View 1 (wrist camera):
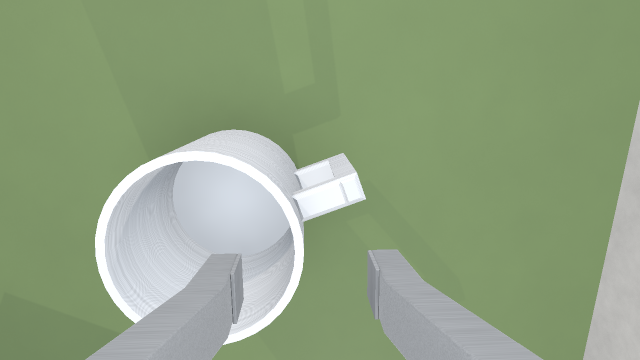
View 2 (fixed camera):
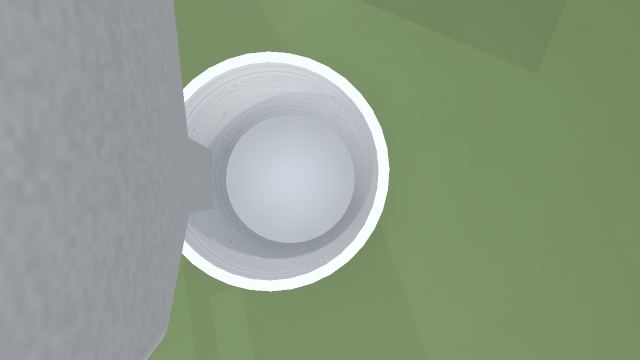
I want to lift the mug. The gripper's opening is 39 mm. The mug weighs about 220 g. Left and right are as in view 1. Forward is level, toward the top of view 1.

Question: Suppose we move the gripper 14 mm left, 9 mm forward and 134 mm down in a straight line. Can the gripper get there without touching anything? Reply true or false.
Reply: false
